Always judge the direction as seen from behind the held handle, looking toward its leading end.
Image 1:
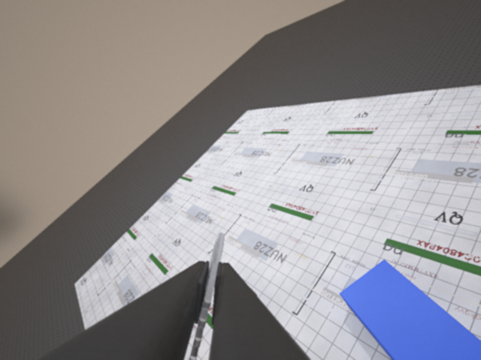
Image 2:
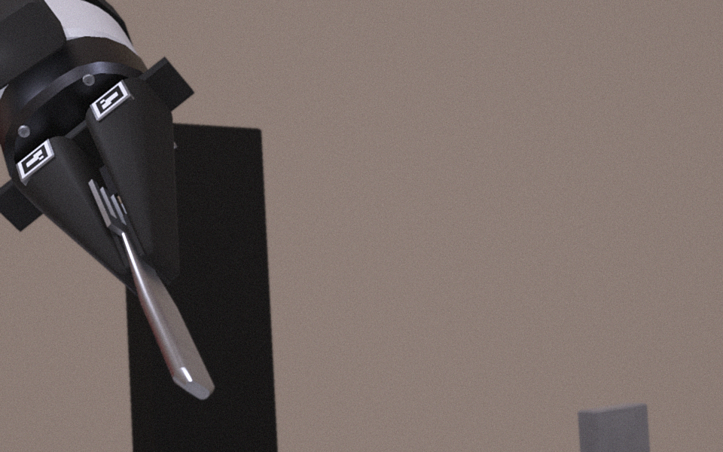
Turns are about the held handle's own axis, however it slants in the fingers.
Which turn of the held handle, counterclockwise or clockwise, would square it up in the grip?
Counterclockwise
